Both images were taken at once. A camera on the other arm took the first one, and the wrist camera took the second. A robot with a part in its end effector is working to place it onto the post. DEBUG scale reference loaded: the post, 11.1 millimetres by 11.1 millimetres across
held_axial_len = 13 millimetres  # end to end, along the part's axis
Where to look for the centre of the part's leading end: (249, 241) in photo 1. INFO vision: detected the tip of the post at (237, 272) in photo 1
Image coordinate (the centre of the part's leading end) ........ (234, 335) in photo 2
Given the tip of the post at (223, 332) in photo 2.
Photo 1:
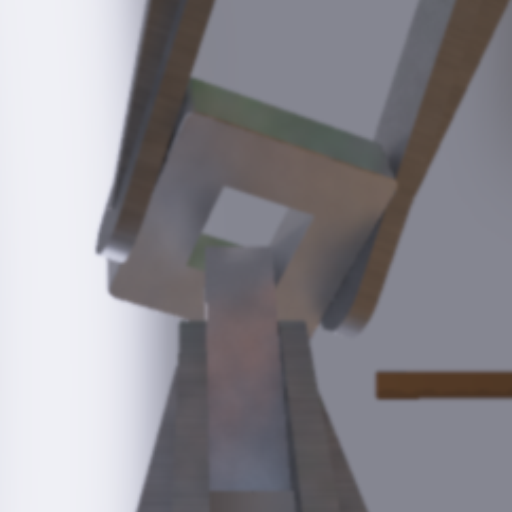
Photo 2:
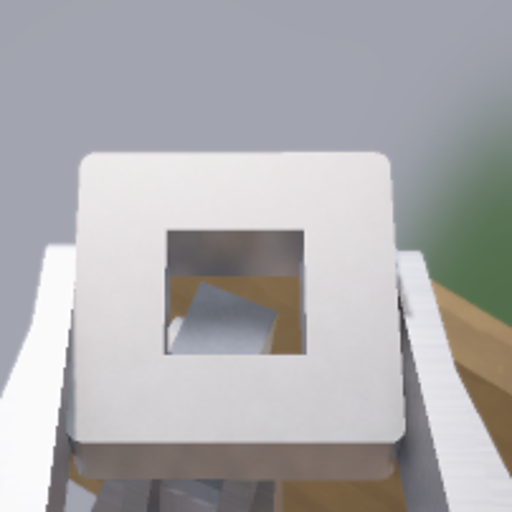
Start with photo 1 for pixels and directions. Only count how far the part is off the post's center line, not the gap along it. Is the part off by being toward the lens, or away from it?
Toward the lens, 1.9 mm.

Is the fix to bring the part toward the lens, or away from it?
Away from the lens, 1.9 mm.

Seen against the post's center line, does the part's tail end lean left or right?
Left

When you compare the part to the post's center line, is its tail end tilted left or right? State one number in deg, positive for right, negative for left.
-4

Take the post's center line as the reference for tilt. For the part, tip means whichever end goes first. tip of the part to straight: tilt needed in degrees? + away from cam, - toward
+3°

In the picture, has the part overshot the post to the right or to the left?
It has overshot to the right.

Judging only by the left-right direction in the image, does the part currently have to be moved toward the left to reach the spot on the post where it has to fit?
Yes

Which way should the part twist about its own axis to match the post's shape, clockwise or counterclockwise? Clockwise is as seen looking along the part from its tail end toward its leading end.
Clockwise

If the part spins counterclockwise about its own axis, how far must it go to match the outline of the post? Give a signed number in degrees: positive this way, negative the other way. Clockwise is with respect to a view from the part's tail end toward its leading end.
-23
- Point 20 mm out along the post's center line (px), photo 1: (234, 204)
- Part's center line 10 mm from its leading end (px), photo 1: (243, 210)
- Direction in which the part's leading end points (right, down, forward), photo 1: [0.07, 0.60, -0.80]
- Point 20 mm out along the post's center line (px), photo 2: (229, 273)
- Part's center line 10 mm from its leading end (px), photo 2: (235, 300)
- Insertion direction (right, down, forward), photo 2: [-0.02, 0.39, 0.92]
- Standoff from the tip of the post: 6.2 mm
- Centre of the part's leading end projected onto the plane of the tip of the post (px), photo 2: (232, 351)
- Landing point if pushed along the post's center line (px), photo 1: (250, 262)

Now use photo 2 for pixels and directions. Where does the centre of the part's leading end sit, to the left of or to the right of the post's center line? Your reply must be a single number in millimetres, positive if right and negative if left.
1.5

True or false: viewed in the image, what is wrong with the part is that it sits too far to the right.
True
